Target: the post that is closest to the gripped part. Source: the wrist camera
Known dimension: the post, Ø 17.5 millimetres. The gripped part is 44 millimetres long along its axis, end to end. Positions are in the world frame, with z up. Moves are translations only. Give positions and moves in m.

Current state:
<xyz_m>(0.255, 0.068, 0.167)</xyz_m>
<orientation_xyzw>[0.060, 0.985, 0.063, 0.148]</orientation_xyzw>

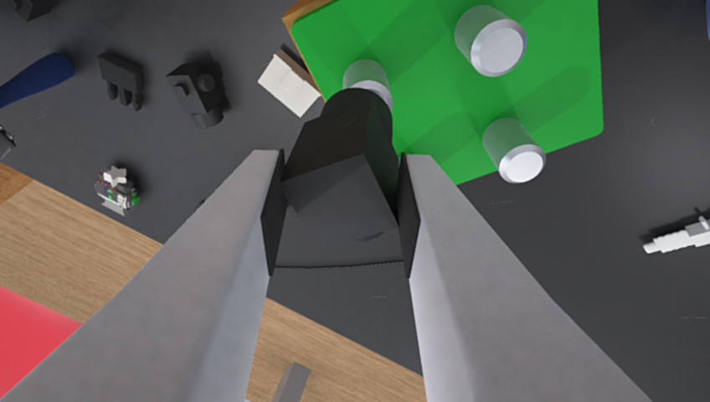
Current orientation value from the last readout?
[0.060, 0.985, 0.063, 0.148]
